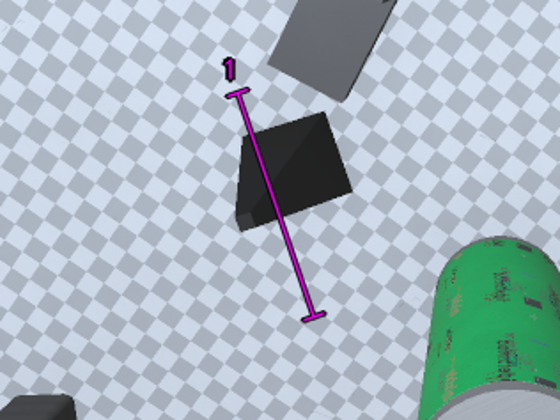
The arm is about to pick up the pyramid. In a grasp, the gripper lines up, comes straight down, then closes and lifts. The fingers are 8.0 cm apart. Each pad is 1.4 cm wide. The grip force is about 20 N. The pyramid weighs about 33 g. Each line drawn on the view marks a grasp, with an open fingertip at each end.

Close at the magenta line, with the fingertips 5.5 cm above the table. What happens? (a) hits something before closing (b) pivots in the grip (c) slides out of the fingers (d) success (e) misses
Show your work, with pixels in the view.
Open fingertips: (237, 93) and (313, 316)
Way in: clear.
The fingers overlap it by 2.7 cm from their tips.
Width at the pads: 1.4 cm
Once gripped, the pads press on it about 10° from head-on.
Weight: about 33 g
Center of mass: (285, 178), 0.2 cm horizontally from the middle of where it's gripped
The pads can hold that.
Answer: d
